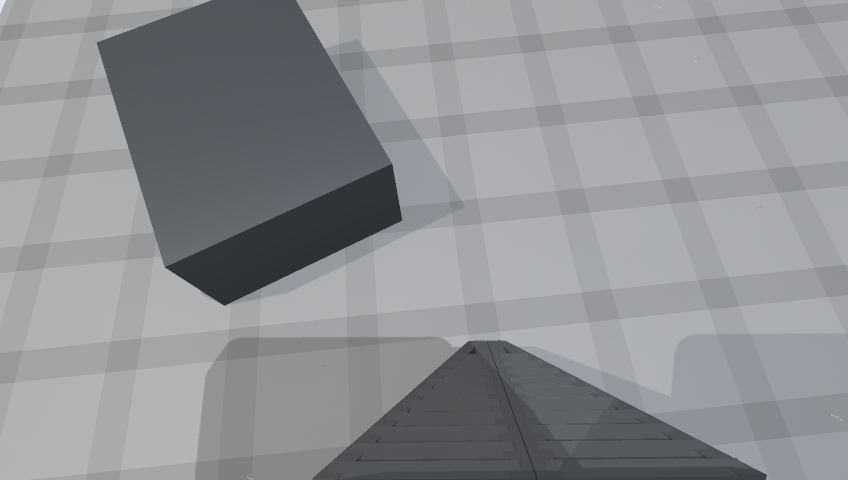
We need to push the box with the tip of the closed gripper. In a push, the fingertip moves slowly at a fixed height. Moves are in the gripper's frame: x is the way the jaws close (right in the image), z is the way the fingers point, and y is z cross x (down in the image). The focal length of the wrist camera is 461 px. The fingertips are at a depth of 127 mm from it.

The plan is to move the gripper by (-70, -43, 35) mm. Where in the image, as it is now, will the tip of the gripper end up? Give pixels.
(263, 199)

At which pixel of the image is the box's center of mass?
(253, 134)

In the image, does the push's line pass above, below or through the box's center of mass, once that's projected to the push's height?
Below it

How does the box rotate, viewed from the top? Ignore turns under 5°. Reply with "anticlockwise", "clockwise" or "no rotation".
clockwise

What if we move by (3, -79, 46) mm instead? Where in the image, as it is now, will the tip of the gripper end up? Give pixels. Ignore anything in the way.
(480, 79)
